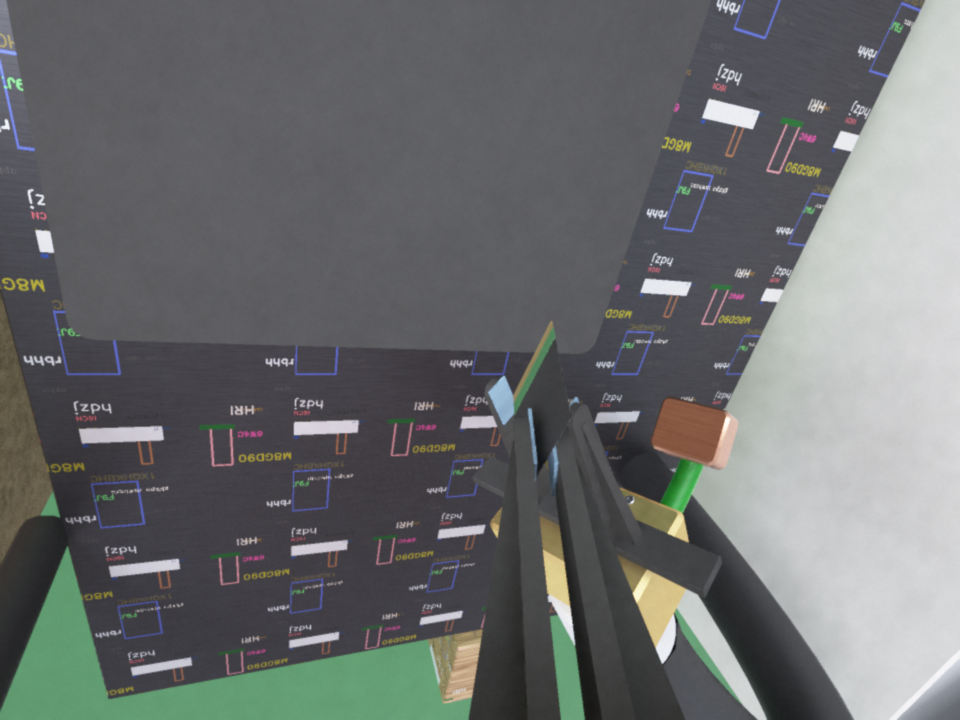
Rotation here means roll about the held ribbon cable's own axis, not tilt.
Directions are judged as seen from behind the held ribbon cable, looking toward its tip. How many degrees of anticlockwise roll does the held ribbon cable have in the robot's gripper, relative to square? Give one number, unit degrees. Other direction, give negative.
-21
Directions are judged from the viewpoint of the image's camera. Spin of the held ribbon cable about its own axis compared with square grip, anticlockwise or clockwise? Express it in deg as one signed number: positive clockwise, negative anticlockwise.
21
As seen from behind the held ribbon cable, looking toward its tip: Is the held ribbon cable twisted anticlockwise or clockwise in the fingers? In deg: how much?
21 degrees clockwise
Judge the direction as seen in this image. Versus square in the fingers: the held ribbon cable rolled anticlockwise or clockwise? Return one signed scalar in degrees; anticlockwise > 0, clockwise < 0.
-21
